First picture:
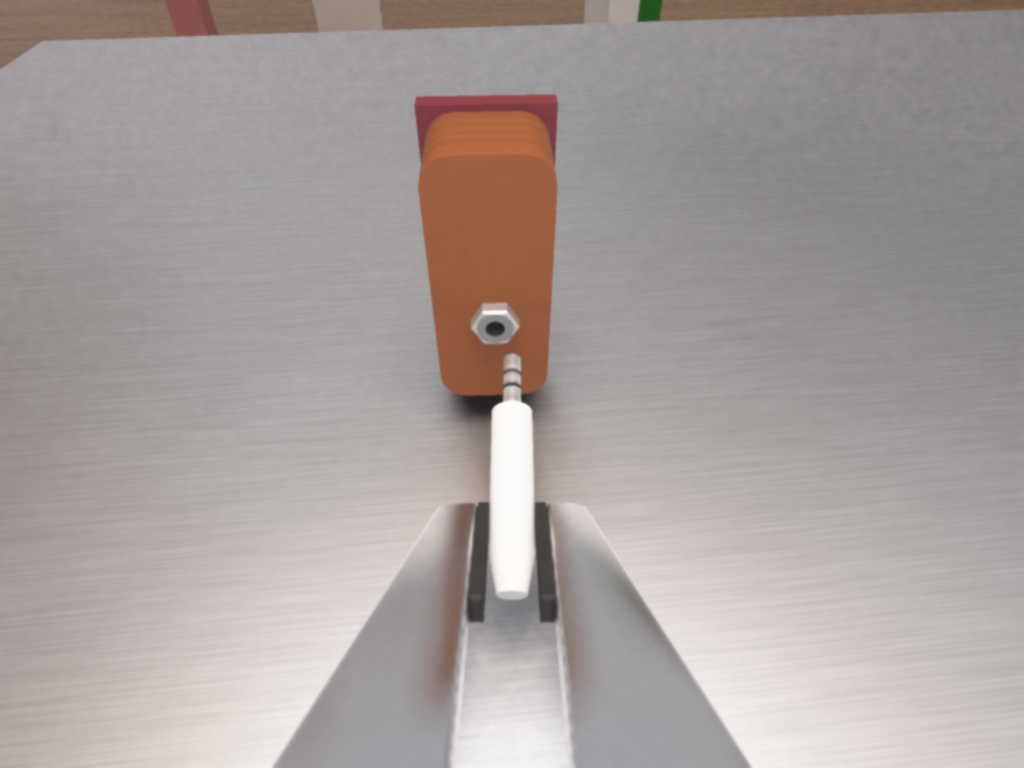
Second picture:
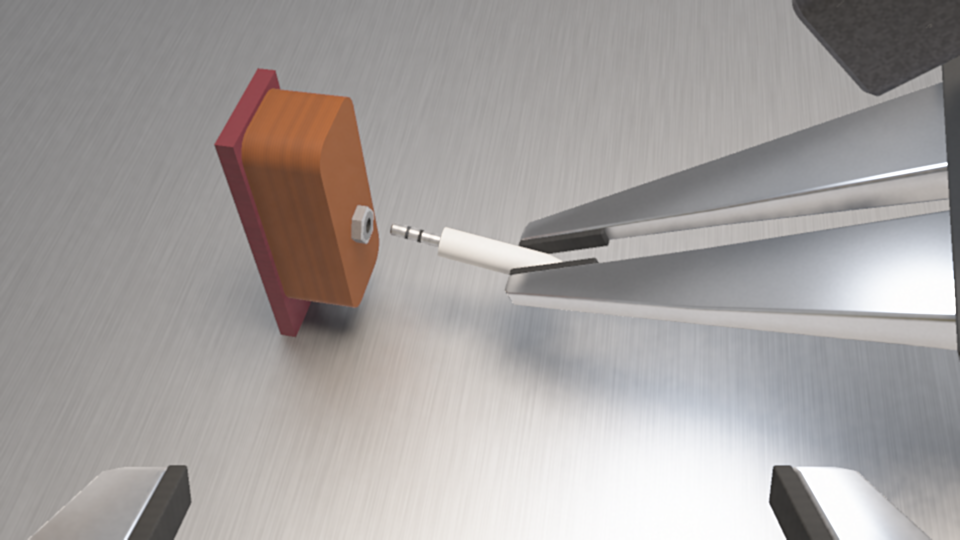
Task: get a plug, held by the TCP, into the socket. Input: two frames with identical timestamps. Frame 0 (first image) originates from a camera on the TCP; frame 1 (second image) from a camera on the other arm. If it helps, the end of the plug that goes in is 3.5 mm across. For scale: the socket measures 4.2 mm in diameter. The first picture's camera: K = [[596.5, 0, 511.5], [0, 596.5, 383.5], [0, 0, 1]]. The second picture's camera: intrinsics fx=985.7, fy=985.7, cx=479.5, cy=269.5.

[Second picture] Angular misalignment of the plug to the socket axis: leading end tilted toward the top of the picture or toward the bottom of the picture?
up
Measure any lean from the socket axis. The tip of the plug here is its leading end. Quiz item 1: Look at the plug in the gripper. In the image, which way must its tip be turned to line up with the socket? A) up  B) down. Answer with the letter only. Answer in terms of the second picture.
B
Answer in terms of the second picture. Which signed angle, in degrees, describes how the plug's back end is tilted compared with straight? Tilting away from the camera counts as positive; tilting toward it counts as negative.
+5°
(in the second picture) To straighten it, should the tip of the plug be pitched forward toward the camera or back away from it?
The tip should be pitched back away from the camera.
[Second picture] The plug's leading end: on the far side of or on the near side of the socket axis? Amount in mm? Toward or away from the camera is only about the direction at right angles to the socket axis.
far side, 5 mm
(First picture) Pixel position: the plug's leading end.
(512, 357)
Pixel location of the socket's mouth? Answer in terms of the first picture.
(495, 328)
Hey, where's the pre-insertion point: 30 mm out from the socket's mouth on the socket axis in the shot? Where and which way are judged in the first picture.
(497, 438)
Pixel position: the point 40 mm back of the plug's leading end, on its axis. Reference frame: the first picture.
(512, 540)
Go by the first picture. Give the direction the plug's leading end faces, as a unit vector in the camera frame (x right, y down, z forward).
[0.00, -0.81, 0.59]
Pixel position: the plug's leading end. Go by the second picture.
(391, 228)
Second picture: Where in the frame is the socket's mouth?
(368, 225)
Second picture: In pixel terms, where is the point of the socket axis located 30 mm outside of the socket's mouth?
(480, 240)
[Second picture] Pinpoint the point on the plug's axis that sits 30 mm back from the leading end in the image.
(500, 257)
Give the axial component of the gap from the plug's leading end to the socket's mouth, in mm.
5 mm
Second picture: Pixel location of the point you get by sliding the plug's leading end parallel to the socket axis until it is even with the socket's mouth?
(373, 226)
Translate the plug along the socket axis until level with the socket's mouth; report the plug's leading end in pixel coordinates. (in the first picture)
(511, 342)
